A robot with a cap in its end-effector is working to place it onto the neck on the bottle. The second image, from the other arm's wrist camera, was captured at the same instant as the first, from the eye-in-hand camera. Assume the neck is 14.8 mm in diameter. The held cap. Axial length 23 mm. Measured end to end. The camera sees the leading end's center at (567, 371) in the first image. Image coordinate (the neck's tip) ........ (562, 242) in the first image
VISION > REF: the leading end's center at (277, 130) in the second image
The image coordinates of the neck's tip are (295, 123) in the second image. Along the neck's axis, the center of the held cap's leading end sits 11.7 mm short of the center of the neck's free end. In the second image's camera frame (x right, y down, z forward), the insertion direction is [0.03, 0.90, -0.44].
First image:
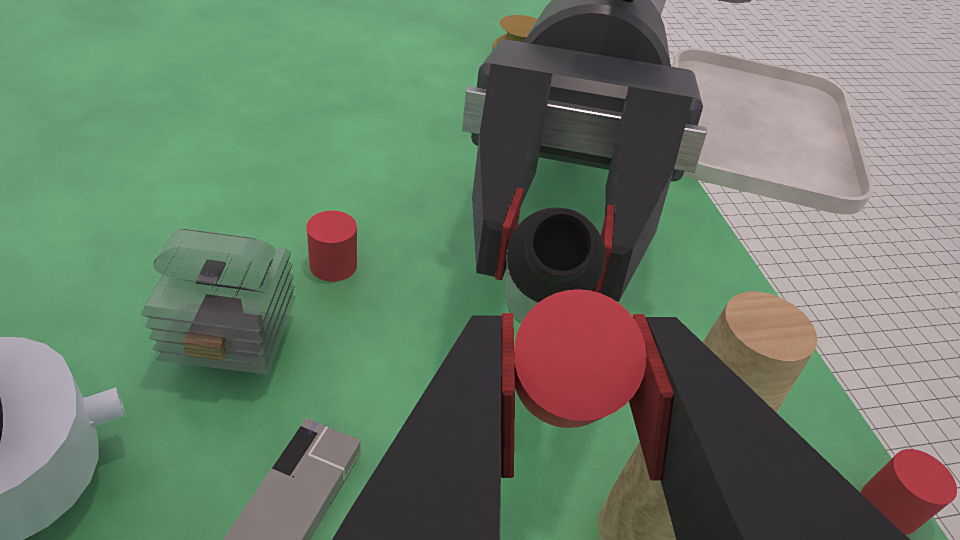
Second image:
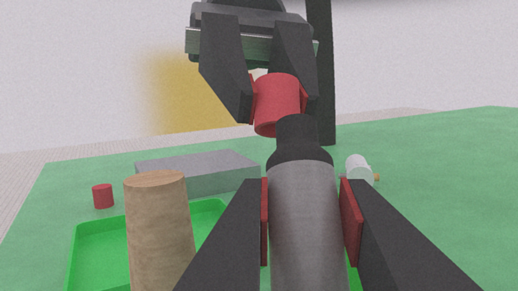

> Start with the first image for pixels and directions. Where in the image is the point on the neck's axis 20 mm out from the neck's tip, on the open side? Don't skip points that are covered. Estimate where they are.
(571, 221)
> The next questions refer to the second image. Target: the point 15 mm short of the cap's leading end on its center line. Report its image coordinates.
(276, 99)
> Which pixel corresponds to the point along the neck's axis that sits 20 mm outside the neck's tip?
(291, 78)
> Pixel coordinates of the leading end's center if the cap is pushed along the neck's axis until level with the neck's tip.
(279, 154)
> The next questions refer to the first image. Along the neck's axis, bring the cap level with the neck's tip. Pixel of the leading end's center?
(561, 372)
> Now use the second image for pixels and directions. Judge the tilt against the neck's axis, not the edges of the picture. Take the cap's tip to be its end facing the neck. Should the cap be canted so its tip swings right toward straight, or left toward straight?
Right
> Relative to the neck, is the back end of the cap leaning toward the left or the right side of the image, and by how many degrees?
Toward the right side, 2 degrees
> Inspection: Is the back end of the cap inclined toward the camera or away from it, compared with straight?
The back end is inclined 7° toward the camera.
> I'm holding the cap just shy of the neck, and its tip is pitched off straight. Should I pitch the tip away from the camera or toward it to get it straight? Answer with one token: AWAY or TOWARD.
TOWARD
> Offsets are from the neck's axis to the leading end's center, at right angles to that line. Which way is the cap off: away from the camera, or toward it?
away
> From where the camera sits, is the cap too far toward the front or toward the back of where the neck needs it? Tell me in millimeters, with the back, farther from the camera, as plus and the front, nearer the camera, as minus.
+26.0 mm
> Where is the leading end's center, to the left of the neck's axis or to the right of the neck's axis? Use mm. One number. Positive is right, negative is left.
-7.3
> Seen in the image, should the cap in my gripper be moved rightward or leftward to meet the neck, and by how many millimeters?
Rightward, 7.3 mm
